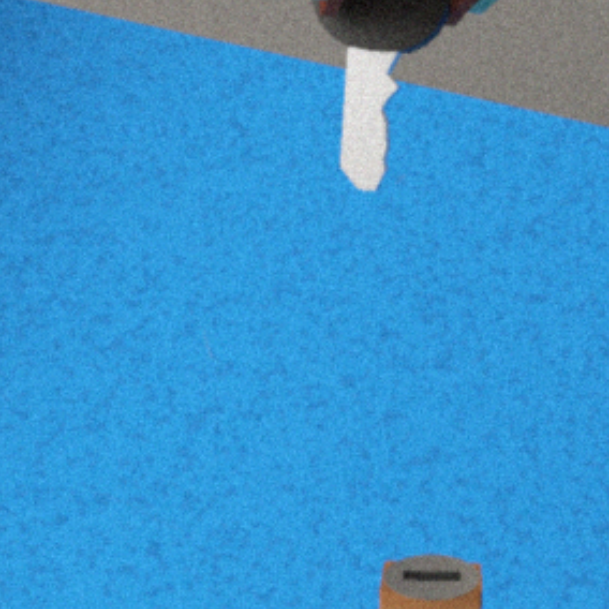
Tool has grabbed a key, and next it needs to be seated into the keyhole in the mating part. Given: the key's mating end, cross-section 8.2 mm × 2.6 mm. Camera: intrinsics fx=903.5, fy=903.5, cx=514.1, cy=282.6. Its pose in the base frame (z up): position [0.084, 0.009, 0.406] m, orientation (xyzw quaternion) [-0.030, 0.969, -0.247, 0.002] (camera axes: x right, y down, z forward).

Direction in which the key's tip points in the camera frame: [-0.09, 0.98, 0.15]
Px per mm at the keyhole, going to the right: 6.7
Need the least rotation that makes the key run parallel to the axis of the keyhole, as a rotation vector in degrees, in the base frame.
[0, 1, 2]
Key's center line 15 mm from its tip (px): (375, 87)
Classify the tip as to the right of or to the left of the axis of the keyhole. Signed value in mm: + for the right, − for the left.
-11
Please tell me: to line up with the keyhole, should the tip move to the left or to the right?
Right
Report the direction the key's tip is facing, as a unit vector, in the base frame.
[0.04, 0.80, -0.60]
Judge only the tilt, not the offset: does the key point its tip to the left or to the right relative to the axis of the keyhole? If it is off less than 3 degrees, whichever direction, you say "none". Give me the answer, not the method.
none
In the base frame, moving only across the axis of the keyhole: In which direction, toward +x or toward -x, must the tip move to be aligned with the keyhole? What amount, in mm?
-x, 13 mm
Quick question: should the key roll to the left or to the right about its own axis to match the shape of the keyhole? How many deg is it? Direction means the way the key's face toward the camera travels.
Right, 10 degrees
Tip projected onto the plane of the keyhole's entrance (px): (358, 542)
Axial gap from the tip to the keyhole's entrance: 56 mm
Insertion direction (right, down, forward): [-0.05, 0.99, 0.15]
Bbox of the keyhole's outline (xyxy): [402, 570, 461, 581]
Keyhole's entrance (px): (432, 576)
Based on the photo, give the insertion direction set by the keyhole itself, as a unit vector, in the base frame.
[0.00, 0.80, -0.61]
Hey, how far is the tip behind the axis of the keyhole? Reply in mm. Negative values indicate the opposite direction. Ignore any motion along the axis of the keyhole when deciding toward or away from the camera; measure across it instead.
12
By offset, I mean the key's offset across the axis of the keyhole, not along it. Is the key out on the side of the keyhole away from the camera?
Yes
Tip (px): (368, 189)
